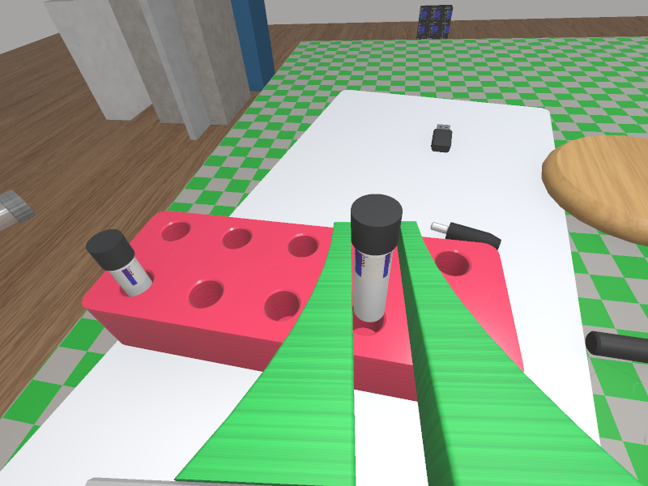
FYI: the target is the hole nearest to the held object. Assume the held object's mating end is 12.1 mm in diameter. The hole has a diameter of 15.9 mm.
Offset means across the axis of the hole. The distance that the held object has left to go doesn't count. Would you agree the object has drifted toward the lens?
Yes
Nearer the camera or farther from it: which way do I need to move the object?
Farther from it.
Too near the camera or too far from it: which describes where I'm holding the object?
Too near the camera.
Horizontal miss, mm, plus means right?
1.3 mm
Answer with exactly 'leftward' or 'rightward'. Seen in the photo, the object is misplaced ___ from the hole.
rightward
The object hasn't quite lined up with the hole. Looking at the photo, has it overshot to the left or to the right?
It has overshot to the right.
